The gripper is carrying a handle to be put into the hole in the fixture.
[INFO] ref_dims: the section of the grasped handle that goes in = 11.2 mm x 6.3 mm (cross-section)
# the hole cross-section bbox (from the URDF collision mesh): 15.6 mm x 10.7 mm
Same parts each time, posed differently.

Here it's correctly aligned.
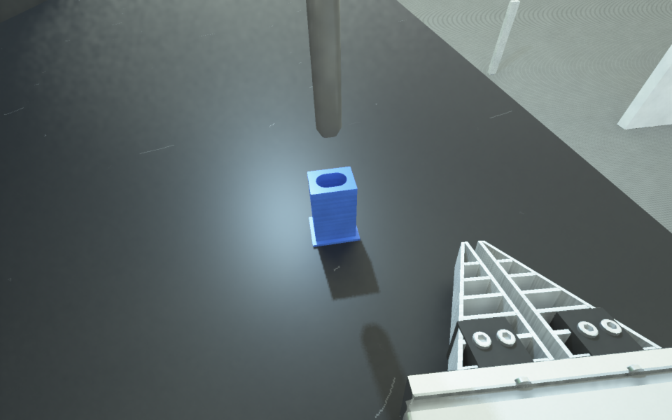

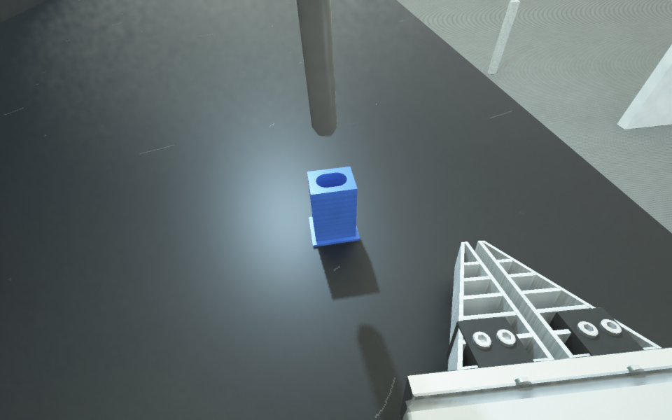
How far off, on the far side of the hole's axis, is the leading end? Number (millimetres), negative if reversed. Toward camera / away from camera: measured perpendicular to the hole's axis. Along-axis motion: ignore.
0.4
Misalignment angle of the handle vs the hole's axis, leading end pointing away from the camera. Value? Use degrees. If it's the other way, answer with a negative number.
2
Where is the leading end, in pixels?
(325, 133)
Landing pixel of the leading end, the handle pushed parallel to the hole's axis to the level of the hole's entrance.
(327, 179)
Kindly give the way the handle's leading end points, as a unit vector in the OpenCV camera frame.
[0.05, 0.68, 0.73]

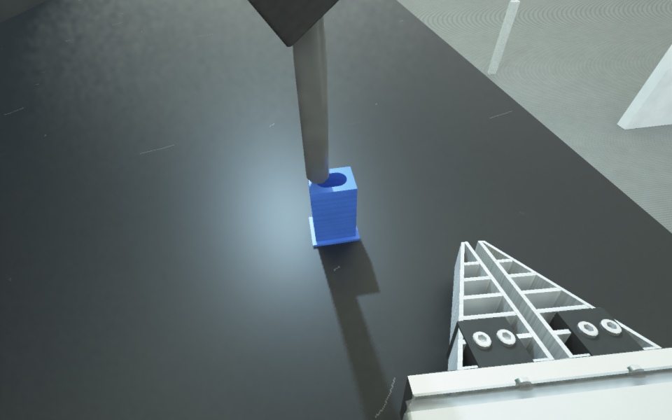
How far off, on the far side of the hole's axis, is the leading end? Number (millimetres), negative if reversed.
-0.6
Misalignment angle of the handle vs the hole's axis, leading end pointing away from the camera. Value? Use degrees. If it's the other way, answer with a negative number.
9
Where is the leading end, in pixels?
(318, 180)
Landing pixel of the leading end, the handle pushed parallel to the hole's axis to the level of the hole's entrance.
(318, 181)
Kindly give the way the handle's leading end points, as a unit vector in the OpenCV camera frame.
[0.00, 0.58, 0.81]

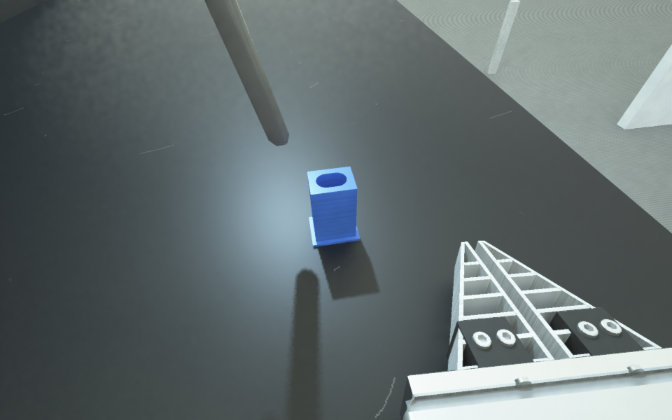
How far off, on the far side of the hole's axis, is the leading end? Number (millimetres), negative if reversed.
18.6
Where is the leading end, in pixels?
(281, 143)
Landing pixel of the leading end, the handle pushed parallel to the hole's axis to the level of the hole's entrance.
(284, 162)
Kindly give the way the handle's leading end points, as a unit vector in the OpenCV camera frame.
[0.22, 0.67, 0.71]

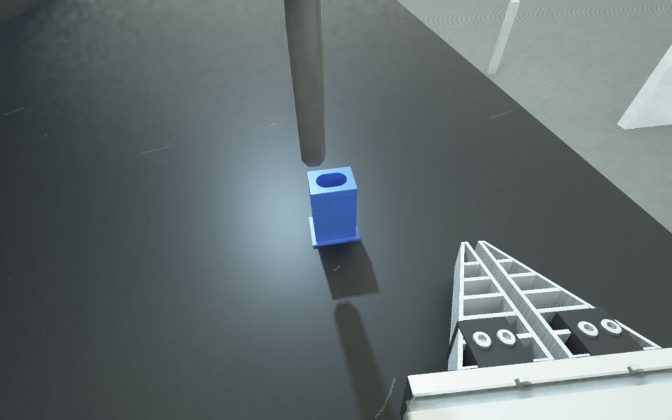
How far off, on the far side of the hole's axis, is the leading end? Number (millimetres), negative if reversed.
-1.4
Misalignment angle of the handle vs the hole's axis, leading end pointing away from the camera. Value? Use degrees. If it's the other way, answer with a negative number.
10
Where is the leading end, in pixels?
(313, 163)
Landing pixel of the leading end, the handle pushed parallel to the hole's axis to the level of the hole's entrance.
(315, 182)
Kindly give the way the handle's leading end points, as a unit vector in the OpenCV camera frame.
[-0.01, 0.56, 0.83]

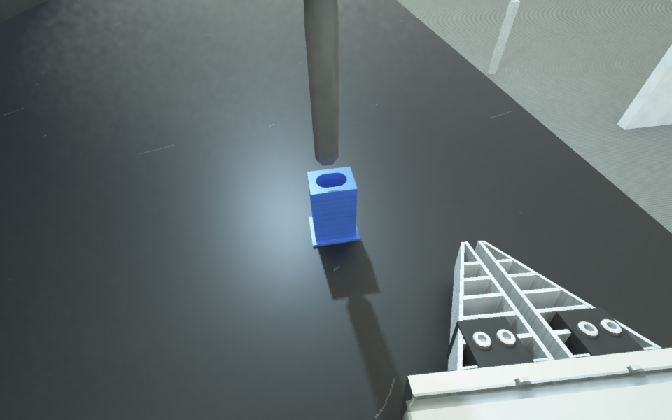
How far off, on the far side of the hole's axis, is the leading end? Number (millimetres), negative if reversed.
0.4
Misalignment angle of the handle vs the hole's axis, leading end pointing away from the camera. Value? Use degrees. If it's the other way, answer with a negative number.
8
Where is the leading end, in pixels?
(327, 162)
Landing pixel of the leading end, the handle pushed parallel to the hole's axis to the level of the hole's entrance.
(328, 179)
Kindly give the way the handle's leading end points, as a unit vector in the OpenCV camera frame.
[0.00, 0.59, 0.81]

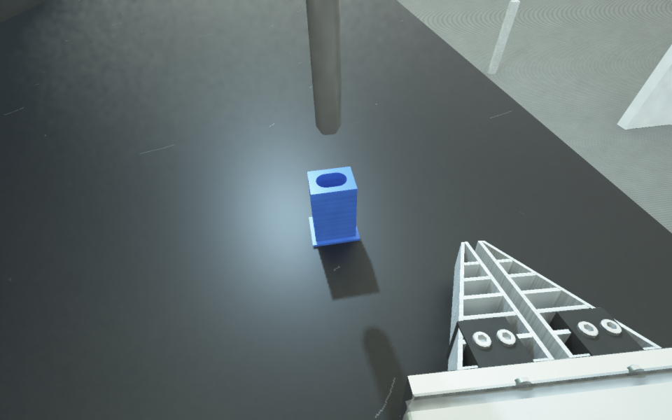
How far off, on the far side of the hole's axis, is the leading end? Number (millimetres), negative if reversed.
0.0
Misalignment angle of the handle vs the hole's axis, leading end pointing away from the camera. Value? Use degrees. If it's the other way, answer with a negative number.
0
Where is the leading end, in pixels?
(329, 132)
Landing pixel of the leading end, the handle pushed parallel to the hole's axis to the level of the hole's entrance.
(331, 179)
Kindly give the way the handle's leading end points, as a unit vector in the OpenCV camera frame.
[0.03, 0.70, 0.71]

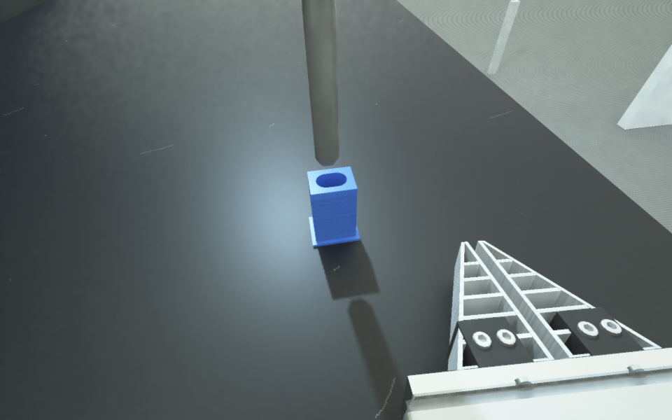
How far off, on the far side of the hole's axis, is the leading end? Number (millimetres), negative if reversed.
-1.3
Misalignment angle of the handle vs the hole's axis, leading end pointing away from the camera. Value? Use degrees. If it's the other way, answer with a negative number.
0
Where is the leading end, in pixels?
(327, 163)
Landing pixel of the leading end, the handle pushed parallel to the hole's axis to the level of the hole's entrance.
(328, 181)
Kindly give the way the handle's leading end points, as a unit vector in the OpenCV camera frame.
[0.03, 0.70, 0.71]
